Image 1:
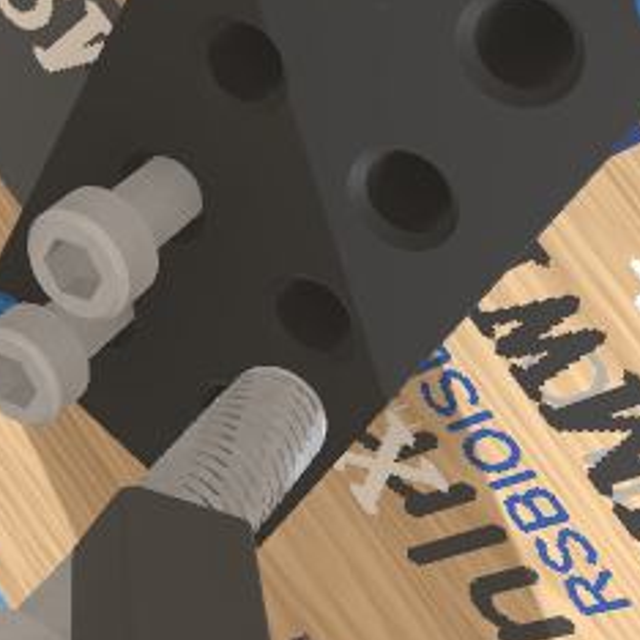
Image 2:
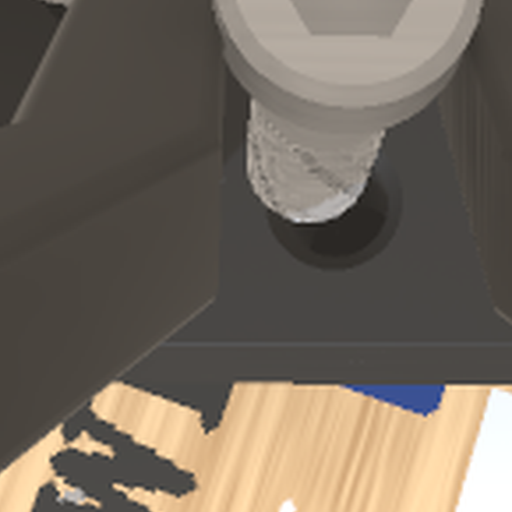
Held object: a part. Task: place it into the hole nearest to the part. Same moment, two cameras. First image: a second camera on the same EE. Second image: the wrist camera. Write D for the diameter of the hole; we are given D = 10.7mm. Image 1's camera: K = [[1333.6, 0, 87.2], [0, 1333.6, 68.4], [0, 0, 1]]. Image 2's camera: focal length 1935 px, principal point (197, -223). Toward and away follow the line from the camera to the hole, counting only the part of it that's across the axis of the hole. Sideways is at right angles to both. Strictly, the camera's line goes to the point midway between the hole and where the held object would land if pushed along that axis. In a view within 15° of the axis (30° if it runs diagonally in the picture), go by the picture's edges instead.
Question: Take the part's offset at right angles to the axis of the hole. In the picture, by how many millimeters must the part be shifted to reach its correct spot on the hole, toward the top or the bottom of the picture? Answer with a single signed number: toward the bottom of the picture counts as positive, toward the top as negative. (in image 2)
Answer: -5 mm
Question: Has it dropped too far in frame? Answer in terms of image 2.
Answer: Yes
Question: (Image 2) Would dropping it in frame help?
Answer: No
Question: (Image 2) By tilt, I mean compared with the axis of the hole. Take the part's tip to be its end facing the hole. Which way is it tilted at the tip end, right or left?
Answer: left
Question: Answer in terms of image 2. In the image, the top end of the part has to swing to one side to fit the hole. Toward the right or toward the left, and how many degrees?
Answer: Toward the left, 9°
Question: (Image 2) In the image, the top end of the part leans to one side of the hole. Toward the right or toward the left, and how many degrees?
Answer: Toward the right, 9°
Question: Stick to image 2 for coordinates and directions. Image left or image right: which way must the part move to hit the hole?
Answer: Image left
